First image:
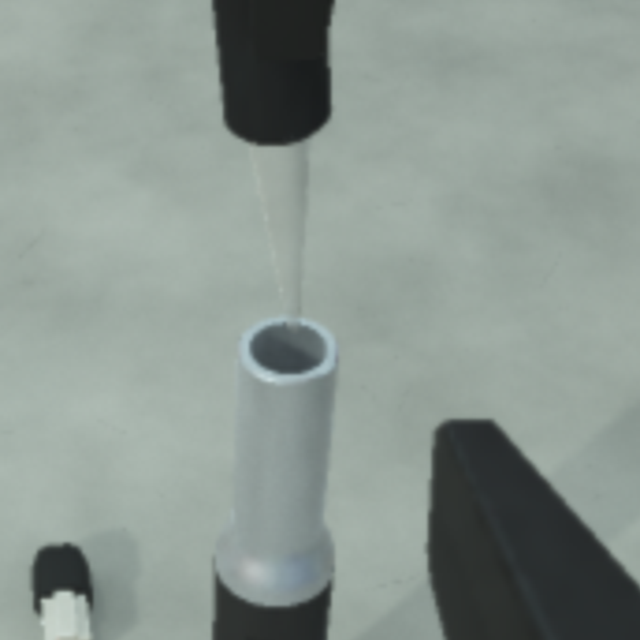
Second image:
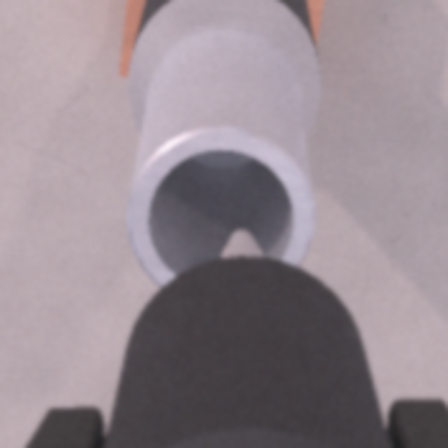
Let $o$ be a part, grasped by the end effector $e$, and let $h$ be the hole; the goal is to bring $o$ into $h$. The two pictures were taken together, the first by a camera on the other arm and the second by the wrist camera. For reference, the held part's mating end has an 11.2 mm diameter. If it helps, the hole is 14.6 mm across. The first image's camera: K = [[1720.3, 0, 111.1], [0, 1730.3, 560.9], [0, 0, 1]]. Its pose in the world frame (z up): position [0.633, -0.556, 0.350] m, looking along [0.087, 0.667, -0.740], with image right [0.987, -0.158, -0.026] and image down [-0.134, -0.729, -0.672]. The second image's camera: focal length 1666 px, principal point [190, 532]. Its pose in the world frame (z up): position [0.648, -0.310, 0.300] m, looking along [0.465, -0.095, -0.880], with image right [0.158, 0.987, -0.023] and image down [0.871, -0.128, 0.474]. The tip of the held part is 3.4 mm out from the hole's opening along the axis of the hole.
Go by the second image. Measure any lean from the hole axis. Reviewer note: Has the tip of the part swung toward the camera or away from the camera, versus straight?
The tip has swung 6.3° away from the camera.

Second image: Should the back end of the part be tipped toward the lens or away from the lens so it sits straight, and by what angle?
Away from the lens, 6.3°

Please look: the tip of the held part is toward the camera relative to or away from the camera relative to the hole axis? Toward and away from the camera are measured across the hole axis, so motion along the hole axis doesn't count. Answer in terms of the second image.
away

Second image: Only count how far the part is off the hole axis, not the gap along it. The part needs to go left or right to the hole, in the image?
Left
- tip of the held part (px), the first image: [293, 326]
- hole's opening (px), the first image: [288, 348]
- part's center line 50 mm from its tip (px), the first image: [276, 91]
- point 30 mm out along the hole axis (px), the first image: [297, 215]
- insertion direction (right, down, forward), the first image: [0.03, 0.67, 0.74]
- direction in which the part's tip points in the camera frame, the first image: [0.13, 0.67, 0.73]
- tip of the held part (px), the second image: [241, 241]
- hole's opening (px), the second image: [220, 221]
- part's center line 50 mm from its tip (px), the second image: [245, 392]
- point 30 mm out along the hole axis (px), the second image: [218, 332]
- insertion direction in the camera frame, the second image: [0.02, -0.47, 0.88]
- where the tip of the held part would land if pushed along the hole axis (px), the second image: [241, 230]
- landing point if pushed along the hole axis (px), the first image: [292, 340]

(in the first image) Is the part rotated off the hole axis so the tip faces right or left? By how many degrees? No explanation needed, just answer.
right, 6.2 degrees

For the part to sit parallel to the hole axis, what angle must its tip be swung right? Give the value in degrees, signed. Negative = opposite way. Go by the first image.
-6.2
